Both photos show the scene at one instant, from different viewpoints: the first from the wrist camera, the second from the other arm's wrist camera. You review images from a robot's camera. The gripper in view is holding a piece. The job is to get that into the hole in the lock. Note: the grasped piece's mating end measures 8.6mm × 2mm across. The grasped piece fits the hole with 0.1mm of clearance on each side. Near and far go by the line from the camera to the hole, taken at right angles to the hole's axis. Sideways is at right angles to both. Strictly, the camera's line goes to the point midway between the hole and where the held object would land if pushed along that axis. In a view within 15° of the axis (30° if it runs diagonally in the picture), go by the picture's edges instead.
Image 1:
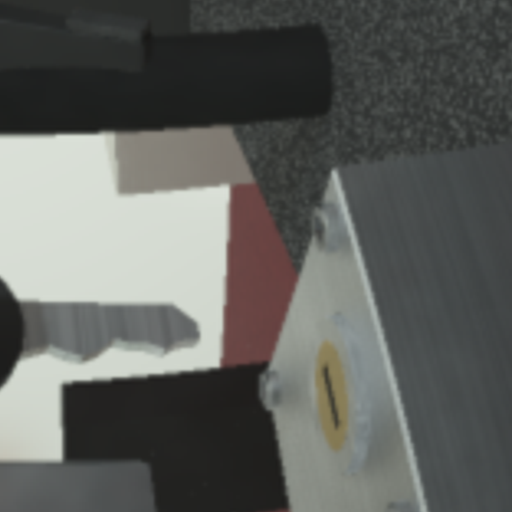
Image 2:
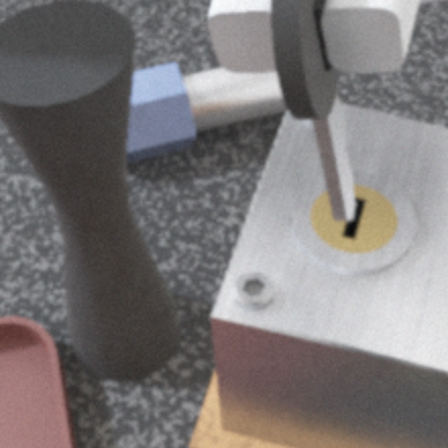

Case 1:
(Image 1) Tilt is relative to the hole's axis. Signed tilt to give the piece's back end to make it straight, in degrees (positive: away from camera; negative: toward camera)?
+11°
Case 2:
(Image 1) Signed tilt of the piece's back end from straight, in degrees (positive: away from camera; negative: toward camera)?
-11°
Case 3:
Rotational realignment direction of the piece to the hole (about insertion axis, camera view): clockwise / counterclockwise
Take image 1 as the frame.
clockwise
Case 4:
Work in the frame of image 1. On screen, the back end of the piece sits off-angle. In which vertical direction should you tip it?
Down
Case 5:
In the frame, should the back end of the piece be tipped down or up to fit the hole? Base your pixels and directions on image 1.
down
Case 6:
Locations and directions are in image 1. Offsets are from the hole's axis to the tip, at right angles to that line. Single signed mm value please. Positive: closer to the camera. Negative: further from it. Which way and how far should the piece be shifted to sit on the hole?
5
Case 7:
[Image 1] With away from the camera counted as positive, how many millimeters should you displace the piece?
-5 mm
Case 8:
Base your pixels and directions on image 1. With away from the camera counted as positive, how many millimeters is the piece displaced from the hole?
5 mm
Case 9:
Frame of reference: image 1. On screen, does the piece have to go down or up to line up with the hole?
Down
